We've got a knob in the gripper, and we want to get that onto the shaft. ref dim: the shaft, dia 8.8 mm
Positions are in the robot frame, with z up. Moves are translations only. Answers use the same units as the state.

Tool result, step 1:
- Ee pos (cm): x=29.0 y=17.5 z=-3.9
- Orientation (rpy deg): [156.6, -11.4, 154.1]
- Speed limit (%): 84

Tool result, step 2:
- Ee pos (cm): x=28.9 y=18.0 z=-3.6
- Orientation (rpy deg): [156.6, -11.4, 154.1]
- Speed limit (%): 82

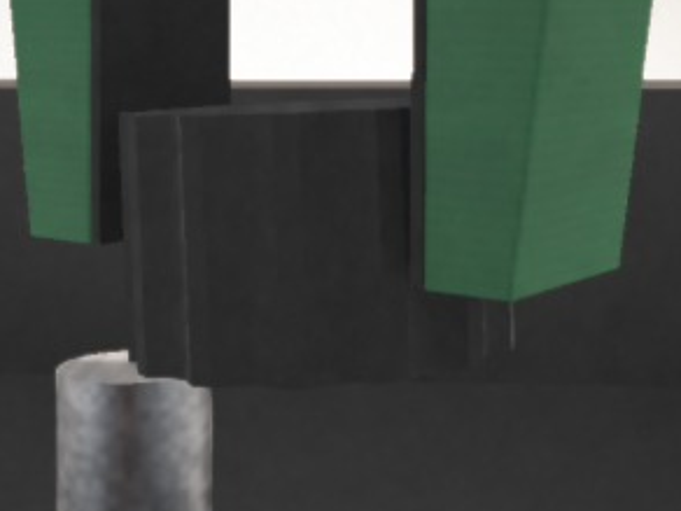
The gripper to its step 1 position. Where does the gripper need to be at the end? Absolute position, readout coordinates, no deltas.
x=29.0 y=17.5 z=-3.9
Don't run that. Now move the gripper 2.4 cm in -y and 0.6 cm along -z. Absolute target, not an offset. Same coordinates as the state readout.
x=28.9 y=15.6 z=-4.2
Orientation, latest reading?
[156.6, -11.4, 154.1]
